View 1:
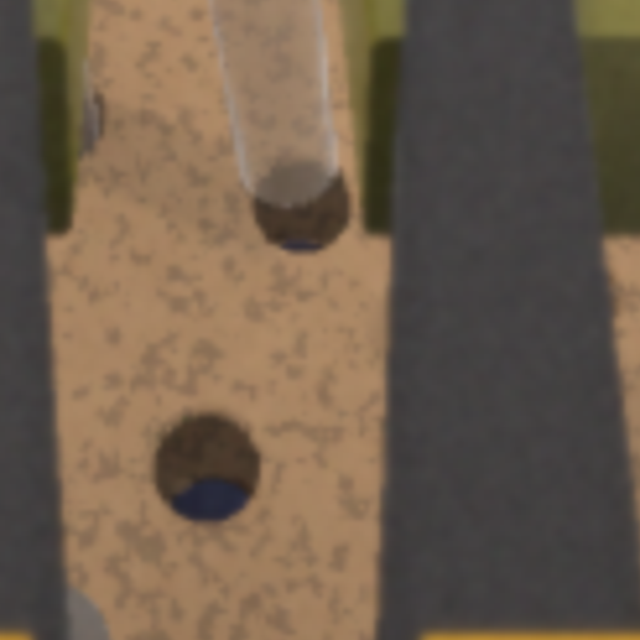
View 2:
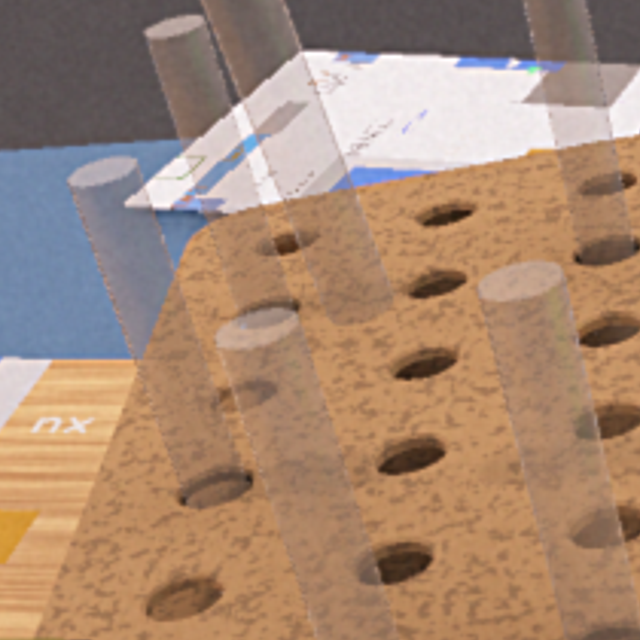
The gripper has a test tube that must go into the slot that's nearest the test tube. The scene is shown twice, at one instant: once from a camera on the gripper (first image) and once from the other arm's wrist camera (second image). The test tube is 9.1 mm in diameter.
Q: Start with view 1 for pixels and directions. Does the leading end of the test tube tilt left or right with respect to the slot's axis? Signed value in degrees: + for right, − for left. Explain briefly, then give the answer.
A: Leading end at (288, 166)
20 mm back along its center line: (271, 50)
If it were straight, that would be at (289, 65)
The difference has a component of 18.3 px left
At about 11.9 px/mm, that's 18.3 / 11.9 = 1.5 mm
Its rear end leans asin(1.5 / 20) = 4° that way, so its leading end points right
Answer: 4
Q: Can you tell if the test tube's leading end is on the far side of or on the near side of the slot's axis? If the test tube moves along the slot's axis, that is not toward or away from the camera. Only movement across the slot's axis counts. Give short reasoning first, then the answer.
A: View 1: leading end at (288, 166), slot at (301, 202)
View 2: leading end at (363, 311), slot at (409, 453)
Let g be the gap along the axis, d the offset away from view 1's camera, and s the offset to the right in view 1
s ≈ -1.4 mm
In view 1 it looks 3.2 mm out along the axis: 0.4 g + 0.92 d + 0.01 s = 3.2
In view 2 it looks 19.0 mm out along the axis: 0.89 g + 0.45 d + 0.05 s = 19.0
Solving: g = 25.2 mm, d = -7.5 mm
Answer: Near side
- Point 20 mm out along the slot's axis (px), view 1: (304, 117)
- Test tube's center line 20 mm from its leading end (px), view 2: (306, 165)
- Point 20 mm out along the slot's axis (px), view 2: (371, 323)
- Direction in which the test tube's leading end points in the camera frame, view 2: [0.28, 0.79, 0.55]
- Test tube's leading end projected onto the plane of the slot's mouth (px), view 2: (412, 478)
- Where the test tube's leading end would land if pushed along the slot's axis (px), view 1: (286, 270)
